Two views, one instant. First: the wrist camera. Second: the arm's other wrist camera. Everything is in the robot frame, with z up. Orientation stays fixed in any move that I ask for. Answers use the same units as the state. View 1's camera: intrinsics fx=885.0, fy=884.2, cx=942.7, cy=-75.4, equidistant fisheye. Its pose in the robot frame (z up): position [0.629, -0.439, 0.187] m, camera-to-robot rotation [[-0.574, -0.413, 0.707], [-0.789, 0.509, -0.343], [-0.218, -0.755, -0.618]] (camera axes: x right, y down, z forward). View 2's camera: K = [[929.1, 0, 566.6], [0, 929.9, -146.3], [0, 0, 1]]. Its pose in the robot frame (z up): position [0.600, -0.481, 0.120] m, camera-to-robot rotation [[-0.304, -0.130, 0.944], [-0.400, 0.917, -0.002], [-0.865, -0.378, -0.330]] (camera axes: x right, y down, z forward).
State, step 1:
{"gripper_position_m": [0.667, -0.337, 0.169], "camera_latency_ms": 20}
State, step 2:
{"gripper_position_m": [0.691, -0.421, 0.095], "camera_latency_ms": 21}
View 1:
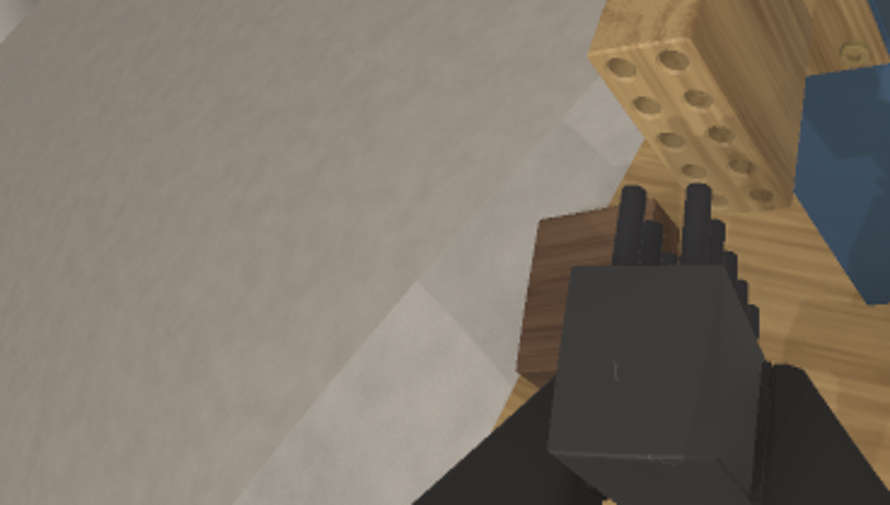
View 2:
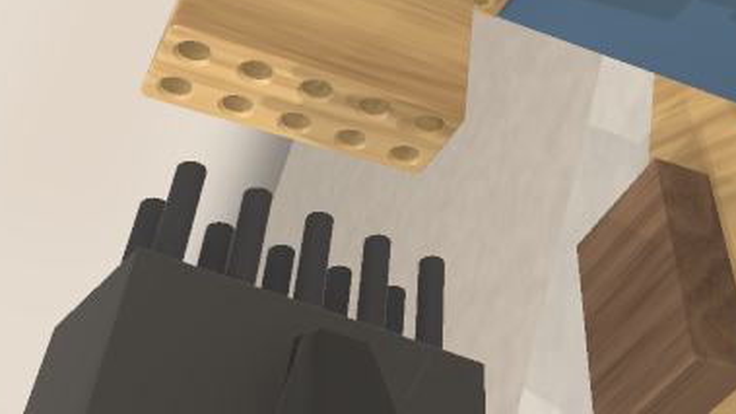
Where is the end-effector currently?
[0.691, -0.421, 0.095]
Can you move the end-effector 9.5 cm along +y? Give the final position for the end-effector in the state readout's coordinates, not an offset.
[0.691, -0.326, 0.095]
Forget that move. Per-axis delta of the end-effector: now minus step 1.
[0.024, -0.084, -0.074]
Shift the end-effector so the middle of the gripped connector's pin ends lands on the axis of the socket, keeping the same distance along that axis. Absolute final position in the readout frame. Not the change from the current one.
[0.692, -0.419, 0.097]
